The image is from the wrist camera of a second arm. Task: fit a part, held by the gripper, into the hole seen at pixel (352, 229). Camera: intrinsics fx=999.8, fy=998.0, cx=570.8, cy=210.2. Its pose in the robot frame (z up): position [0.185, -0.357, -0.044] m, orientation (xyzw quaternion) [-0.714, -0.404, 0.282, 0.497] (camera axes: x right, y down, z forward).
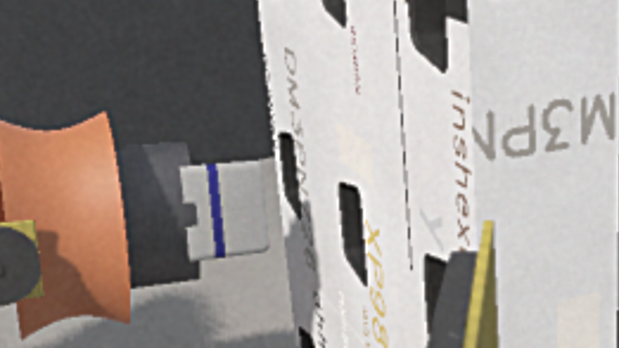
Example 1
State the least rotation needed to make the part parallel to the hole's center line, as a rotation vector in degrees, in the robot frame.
[4, 0, 2]

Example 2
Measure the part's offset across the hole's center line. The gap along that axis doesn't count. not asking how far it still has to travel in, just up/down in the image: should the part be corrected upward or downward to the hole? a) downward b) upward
a

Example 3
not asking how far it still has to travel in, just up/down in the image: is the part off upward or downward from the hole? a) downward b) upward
b

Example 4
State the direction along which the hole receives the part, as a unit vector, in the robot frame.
[0.00, 1.00, 0.00]

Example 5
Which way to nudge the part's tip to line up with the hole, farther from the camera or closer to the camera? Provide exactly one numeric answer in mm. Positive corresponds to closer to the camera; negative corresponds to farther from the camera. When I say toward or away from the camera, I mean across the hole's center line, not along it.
30.6

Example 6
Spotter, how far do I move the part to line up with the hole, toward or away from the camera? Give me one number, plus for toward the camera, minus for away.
+30.6 mm

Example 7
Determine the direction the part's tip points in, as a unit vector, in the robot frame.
[0.03, 1.00, -0.07]

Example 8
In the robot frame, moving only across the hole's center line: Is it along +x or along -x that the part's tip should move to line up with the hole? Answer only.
+x

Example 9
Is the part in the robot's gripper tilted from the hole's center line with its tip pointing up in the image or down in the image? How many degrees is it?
4° down

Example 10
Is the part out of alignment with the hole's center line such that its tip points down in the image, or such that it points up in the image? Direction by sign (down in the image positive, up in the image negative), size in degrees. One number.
4

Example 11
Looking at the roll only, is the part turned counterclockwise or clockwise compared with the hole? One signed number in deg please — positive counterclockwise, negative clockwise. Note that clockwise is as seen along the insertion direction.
13
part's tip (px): [259, 204]
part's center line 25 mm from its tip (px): [167, 214]
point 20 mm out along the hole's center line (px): [278, 244]
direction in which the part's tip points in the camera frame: [0.87, -0.11, 0.48]
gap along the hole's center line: 16.3 mm
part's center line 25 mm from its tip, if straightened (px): [168, 220]
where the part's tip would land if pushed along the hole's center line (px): [314, 194]
